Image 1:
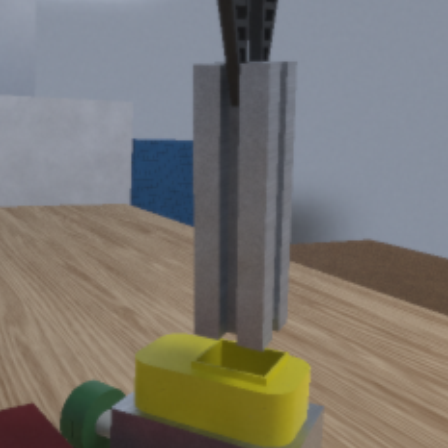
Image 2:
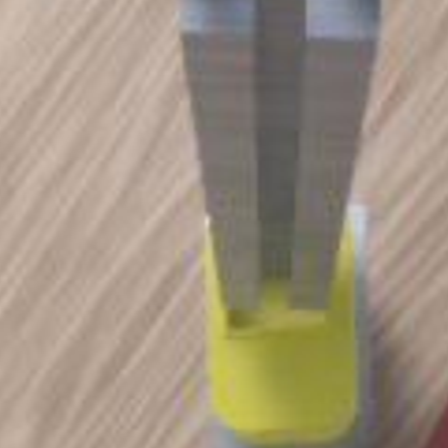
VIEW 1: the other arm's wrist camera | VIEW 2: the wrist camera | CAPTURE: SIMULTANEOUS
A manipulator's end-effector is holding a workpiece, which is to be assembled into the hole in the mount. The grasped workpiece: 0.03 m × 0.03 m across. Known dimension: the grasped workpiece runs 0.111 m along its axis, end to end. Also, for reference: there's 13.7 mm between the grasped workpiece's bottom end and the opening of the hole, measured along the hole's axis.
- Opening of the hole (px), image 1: (241, 356)
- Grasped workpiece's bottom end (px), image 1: (241, 328)
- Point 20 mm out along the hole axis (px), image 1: (243, 312)
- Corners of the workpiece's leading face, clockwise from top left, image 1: (194, 334), (224, 307), (287, 321), (262, 351)
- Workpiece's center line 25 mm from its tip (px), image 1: (242, 273)
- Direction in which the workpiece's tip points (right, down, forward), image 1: [0.03, 0.97, 0.26]
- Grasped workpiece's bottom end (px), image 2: (275, 257)
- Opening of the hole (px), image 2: (274, 277)
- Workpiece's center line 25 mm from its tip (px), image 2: (276, 214)
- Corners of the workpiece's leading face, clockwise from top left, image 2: (223, 202), (329, 206), (327, 311), (221, 308)
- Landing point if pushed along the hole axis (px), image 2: (281, 276)
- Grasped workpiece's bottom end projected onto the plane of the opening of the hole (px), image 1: (240, 358)

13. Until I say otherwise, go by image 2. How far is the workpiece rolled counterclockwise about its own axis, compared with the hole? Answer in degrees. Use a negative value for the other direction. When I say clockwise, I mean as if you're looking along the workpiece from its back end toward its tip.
-2

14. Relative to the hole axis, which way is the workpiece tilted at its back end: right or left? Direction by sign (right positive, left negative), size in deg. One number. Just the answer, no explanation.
+8
